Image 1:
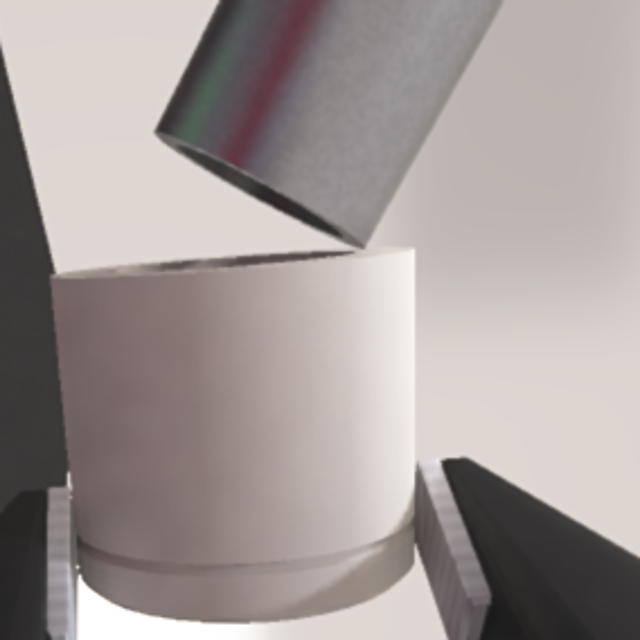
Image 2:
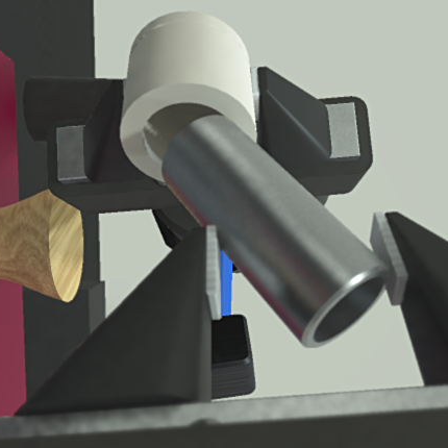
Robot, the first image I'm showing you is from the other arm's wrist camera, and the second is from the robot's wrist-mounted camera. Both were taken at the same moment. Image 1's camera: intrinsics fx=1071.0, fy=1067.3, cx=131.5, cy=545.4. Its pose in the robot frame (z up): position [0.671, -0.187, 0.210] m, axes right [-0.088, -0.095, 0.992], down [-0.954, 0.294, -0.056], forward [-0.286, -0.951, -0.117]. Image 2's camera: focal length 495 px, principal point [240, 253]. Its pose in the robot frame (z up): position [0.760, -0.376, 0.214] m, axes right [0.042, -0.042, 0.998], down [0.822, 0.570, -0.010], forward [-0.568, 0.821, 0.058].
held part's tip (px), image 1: [259, 191]
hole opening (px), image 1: [229, 261]
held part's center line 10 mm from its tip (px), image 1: [314, 87]
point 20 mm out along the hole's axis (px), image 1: [217, 27]
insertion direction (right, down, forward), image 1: [0.08, 0.95, 0.29]
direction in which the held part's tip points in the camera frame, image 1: [-0.46, 0.85, 0.26]
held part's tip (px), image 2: [201, 156]
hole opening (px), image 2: [189, 140]
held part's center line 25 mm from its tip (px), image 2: [263, 221]
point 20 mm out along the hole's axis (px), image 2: [188, 202]
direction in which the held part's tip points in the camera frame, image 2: [-0.57, -0.66, 0.49]
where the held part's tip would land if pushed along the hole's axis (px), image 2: [201, 138]
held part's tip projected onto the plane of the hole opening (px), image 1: [262, 258]
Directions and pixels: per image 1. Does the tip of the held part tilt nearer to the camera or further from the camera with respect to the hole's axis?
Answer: nearer
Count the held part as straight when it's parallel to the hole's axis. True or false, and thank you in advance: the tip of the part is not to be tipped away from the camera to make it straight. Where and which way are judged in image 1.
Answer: False
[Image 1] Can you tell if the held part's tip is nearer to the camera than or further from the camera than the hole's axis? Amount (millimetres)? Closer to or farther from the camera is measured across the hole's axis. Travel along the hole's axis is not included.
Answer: further, 0.5 mm
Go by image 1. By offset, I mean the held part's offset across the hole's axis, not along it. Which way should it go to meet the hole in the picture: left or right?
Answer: Left
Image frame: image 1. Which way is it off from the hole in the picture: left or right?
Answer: Right
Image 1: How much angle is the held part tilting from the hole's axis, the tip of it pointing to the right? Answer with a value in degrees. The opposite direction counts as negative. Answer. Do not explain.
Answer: -32
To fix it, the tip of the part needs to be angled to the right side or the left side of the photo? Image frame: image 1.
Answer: It needs to be angled to the right side.
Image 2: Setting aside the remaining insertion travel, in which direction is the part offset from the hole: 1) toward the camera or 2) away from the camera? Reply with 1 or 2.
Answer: 1
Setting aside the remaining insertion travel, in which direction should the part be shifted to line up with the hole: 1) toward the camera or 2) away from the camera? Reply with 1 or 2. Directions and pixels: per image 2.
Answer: 2
